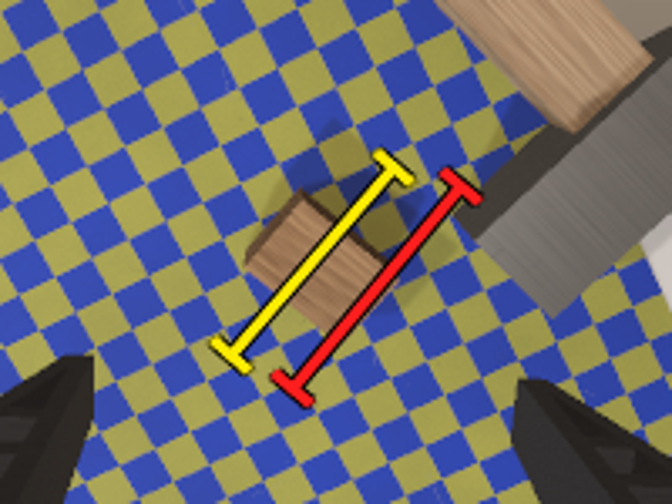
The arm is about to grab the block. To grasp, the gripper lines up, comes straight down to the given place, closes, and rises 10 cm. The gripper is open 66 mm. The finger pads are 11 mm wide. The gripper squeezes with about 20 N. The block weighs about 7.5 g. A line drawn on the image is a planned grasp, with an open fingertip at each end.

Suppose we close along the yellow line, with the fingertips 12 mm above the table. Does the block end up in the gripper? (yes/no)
yes
